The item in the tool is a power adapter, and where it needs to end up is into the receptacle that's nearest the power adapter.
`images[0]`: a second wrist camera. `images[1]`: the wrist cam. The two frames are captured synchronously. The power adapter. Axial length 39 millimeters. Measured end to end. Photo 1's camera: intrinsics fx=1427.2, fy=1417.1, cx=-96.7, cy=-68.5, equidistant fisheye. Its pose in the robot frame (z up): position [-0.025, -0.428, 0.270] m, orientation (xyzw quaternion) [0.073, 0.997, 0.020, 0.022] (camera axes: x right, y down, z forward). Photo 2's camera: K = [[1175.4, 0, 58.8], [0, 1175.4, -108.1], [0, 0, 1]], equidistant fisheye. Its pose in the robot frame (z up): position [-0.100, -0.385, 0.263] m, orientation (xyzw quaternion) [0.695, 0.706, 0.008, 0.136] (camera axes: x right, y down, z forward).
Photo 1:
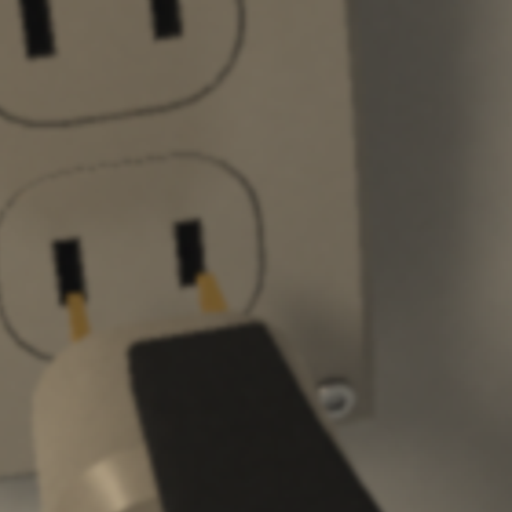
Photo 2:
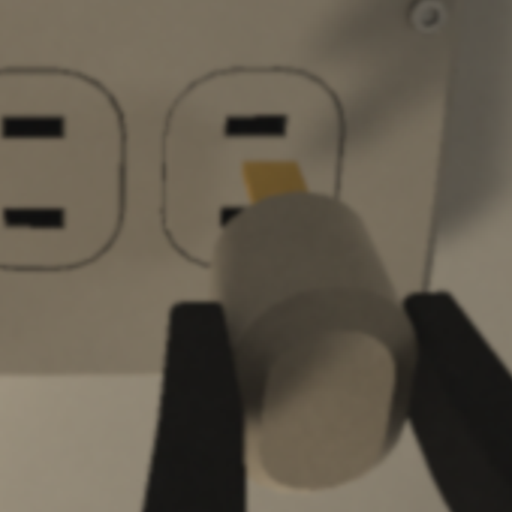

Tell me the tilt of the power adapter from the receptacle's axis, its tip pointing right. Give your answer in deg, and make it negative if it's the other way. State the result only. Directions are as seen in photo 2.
+0.1
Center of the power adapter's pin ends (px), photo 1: [142, 311]
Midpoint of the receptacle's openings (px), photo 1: [130, 263]
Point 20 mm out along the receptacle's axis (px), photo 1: [158, 354]
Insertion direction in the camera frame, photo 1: [0.02, -0.20, 0.98]
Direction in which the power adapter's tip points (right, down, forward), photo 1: [0.02, -0.21, 0.98]
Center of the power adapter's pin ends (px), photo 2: [265, 214]
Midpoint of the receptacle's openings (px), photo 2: [253, 172]
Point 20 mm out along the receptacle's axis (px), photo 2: [277, 248]
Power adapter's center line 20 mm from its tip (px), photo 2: [292, 302]
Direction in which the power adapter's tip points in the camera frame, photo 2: [0.02, -0.21, 0.98]
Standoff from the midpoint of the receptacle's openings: 11 mm
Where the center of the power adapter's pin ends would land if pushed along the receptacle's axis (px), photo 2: [252, 174]
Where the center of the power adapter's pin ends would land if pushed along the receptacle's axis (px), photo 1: [127, 263]
